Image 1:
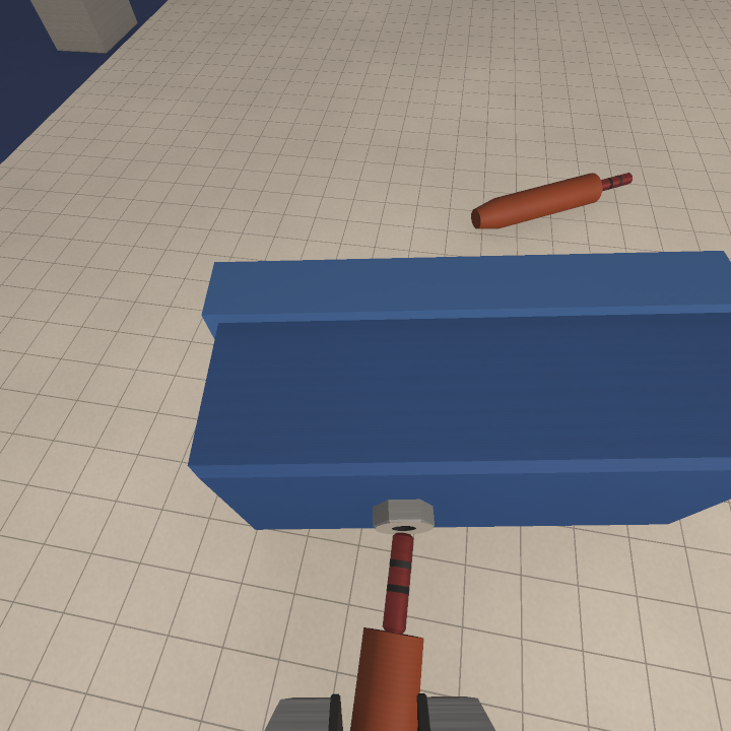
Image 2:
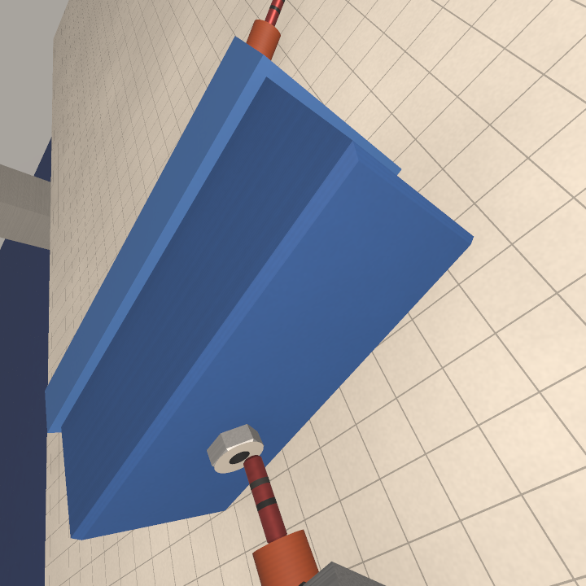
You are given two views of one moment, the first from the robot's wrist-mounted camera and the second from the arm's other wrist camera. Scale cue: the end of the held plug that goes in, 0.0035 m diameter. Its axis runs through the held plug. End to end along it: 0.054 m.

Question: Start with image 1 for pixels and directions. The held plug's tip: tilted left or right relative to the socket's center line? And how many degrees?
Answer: Right, 9°

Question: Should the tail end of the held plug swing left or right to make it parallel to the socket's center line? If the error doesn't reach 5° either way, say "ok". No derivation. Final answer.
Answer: Right

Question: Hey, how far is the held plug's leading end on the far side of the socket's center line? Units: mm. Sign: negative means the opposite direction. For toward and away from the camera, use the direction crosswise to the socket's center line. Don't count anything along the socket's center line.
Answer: 2.6

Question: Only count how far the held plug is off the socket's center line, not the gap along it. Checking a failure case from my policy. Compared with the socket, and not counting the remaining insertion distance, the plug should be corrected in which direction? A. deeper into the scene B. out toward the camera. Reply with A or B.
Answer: B

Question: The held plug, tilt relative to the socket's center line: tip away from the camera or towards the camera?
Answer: Towards

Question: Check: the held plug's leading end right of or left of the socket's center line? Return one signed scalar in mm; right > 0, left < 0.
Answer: -0.1
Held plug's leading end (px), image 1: [403, 534]
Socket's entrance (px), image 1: [403, 528]
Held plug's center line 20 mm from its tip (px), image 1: [388, 681]
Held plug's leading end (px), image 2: [251, 457]
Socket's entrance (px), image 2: [239, 457]
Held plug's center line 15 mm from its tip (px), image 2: [280, 548]
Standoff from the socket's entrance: 0.3 mm
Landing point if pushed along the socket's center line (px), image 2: [250, 456]
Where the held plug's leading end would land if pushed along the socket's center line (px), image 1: [403, 531]

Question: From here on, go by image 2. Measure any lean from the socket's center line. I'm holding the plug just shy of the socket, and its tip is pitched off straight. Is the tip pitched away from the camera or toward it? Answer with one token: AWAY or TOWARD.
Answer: TOWARD
